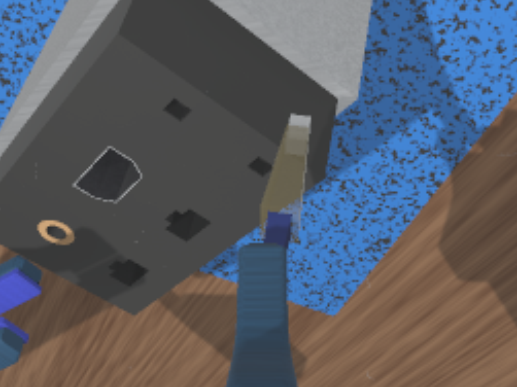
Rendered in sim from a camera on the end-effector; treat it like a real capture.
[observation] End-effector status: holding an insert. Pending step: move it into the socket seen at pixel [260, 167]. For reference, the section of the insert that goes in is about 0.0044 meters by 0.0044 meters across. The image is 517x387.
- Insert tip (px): [300, 122]
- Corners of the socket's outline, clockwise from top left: [247, 166], [259, 157], [274, 167], [262, 176]
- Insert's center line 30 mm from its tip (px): [279, 226]
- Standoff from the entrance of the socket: 3 mm
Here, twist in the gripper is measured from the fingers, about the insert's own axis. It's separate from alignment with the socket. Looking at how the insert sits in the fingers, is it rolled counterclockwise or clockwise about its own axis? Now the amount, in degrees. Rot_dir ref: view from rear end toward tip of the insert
Hard to tell from this view: probably between 25° clockwise and 13° counterclockwise. I'd look again from closer, or from another side.
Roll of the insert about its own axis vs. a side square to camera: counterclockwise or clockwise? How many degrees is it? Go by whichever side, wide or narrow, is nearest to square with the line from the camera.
Unclear from this view: probably between 2° counterclockwise and 40° counterclockwise. I'd look again from closer, or from another side.
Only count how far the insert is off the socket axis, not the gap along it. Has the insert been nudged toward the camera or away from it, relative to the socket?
Toward it
